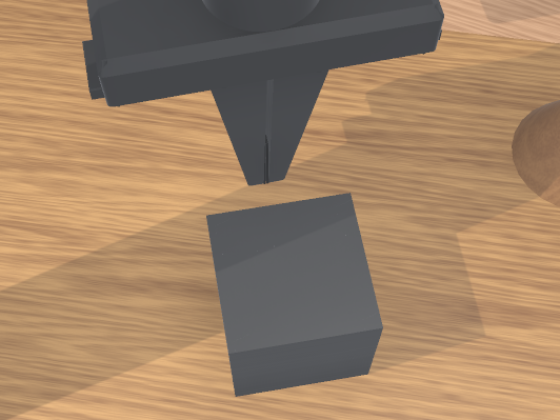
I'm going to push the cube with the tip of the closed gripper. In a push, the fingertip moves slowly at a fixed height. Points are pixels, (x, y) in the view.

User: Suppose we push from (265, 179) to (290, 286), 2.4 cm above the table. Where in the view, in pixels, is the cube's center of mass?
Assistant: (290, 298)

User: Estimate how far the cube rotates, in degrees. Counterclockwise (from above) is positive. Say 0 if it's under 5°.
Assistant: 0
